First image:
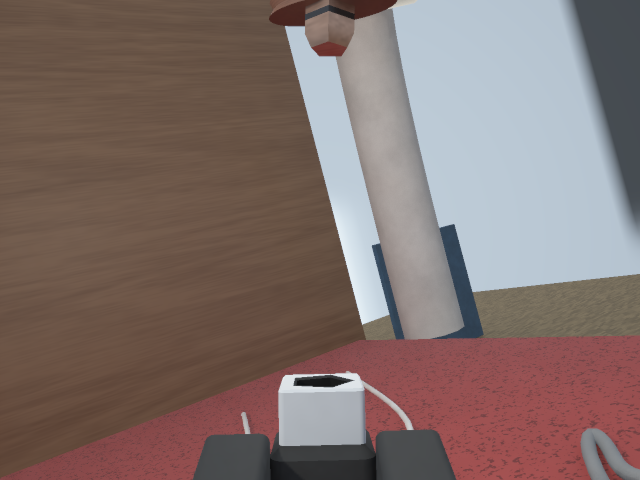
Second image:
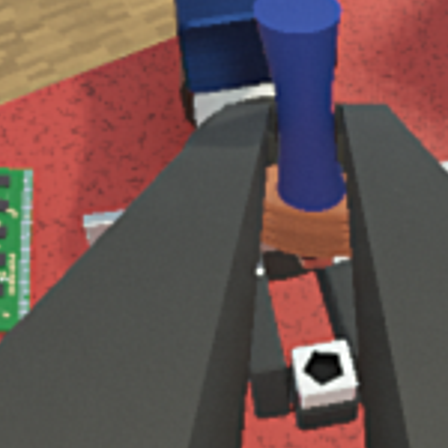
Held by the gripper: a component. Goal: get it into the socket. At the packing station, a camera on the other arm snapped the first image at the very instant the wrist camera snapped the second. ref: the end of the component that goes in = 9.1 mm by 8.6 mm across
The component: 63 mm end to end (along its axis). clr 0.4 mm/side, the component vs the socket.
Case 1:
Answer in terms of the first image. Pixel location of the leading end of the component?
(329, 50)
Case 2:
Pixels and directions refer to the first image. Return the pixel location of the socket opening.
(321, 381)
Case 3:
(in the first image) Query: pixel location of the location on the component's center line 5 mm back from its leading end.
(330, 24)
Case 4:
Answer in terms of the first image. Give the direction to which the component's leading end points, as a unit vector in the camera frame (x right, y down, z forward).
[-0.03, 1.00, -0.09]
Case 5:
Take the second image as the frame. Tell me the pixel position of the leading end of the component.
(316, 254)
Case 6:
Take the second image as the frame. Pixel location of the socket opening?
(323, 367)
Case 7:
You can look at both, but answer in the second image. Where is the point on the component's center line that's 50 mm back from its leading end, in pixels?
(302, 75)
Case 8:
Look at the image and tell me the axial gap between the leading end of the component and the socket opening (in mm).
60 mm
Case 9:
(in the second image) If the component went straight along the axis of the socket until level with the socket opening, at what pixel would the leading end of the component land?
(315, 382)
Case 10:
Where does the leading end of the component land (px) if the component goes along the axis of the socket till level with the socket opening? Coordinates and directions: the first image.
(337, 376)
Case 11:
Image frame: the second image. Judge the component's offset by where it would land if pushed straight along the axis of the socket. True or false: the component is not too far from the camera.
True
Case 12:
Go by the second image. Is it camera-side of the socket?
Yes.
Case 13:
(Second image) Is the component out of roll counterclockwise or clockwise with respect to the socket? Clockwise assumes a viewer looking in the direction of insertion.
clockwise
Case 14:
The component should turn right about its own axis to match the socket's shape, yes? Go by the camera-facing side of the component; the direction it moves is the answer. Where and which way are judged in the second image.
yes
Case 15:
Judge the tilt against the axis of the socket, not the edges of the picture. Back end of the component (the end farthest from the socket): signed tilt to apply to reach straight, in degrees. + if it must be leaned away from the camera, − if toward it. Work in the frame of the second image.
2.6°
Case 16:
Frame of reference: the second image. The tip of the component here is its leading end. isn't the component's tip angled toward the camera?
no
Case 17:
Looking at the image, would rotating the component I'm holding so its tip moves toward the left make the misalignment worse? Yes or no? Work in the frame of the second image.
No
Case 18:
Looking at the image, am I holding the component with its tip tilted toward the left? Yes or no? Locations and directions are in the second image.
No
